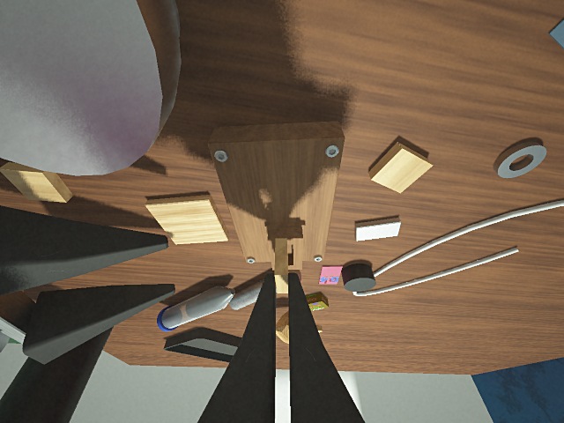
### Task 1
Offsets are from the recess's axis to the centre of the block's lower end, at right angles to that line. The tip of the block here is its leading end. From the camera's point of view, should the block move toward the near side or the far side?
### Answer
Toward the far side.
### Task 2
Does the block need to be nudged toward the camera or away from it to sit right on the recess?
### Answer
Away from it
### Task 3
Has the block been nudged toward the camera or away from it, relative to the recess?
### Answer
Toward it
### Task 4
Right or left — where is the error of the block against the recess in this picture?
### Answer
Left
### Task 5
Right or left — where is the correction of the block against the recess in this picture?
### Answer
Right
